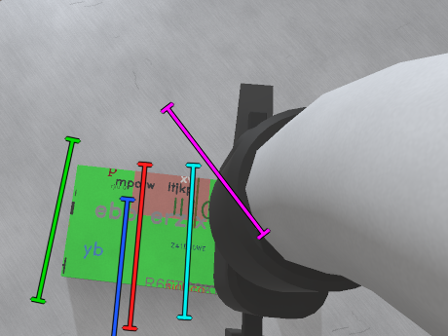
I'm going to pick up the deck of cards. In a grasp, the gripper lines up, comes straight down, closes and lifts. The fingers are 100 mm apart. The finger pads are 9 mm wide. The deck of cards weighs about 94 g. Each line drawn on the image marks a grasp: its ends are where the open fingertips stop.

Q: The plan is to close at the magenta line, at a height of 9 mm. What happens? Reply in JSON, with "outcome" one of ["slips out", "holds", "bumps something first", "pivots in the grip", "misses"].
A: {"outcome": "slips out"}
